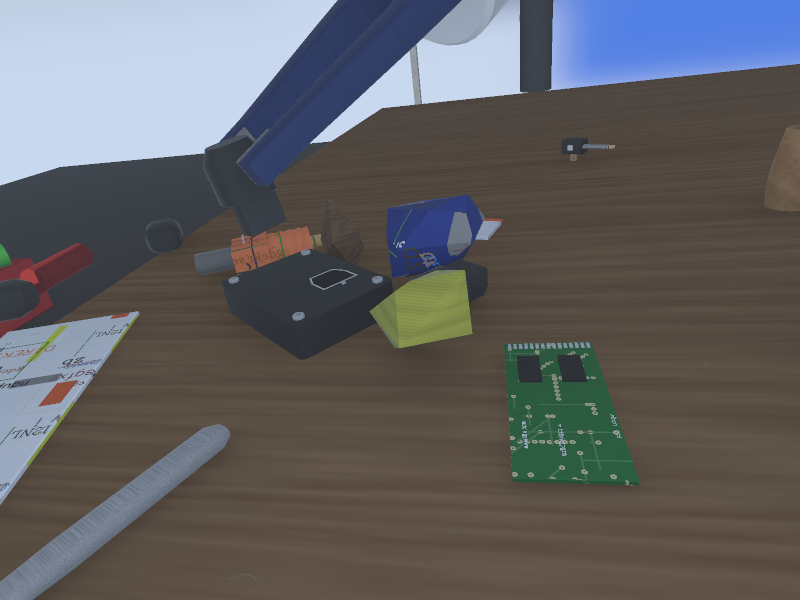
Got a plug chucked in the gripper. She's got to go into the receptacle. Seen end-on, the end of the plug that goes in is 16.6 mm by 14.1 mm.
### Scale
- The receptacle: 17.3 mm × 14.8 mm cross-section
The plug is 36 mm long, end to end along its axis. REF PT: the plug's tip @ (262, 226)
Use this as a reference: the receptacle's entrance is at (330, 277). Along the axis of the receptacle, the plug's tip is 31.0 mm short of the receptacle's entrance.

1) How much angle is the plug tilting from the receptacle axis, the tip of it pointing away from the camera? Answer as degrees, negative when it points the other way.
1
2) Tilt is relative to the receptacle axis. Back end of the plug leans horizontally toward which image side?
Left
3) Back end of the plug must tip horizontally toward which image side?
Right
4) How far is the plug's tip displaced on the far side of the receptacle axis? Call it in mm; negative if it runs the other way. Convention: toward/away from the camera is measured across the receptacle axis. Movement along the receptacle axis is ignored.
-5.0
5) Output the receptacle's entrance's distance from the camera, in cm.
23.7 cm
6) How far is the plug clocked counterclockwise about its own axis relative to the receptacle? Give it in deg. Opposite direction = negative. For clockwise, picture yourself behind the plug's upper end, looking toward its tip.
0
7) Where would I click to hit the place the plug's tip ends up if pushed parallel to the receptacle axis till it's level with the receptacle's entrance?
(279, 293)
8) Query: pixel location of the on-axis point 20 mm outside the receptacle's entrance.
(322, 237)
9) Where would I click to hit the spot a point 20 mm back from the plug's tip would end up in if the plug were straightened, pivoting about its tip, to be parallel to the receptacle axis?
(250, 179)
